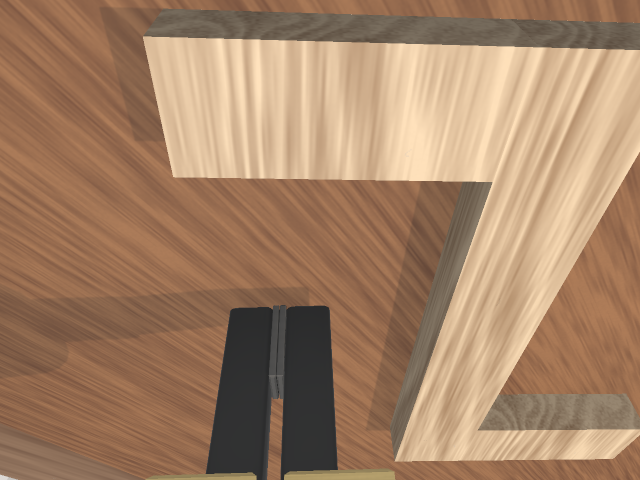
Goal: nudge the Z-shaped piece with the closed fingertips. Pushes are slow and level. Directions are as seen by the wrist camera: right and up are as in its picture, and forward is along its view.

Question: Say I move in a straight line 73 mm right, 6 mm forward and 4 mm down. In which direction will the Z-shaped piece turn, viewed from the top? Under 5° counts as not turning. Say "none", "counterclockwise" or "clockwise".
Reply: none

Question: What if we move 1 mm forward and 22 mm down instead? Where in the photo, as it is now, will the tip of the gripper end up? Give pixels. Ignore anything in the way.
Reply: [281, 394]
